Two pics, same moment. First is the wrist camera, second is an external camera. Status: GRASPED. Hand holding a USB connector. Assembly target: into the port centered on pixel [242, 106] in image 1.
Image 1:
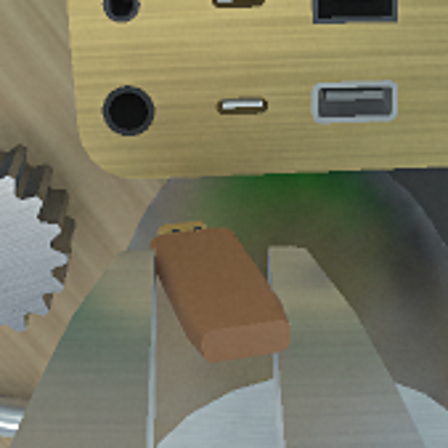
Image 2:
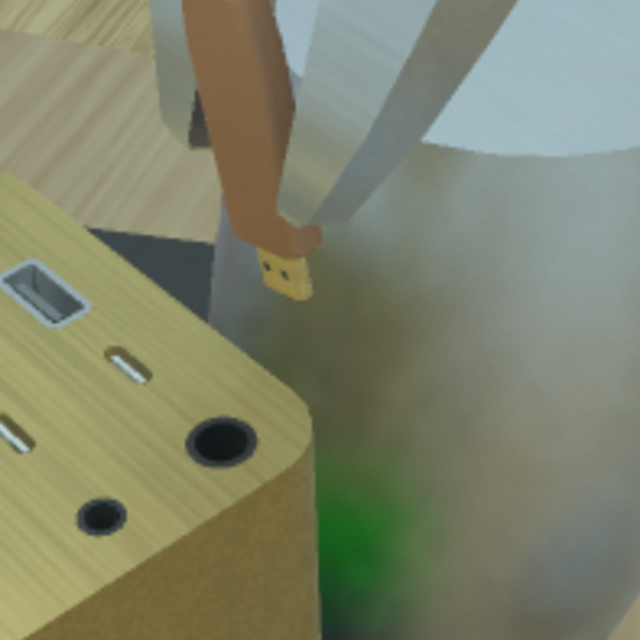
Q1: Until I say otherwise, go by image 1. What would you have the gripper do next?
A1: Swing the USB connector's back end 13.9 degrees left, pivoting on its leading end. Shift the USB connector 11 mm right and 18 mm toward the camera. Then push it straight in.

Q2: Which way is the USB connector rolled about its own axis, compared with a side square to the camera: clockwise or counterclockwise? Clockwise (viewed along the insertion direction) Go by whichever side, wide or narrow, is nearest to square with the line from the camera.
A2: clockwise
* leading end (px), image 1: (181, 229)
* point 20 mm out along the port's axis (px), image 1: (247, 145)
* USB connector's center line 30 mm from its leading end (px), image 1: (230, 312)
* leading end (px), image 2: (288, 289)
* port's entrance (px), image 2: (128, 364)
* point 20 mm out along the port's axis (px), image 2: (109, 237)
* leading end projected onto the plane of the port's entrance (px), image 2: (291, 340)
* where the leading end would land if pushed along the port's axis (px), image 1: (182, 209)

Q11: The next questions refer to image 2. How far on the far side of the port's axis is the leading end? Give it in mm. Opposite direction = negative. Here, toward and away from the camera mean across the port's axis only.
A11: 1

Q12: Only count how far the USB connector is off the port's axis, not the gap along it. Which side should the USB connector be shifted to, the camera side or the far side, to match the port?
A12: The camera side, 1 mm.
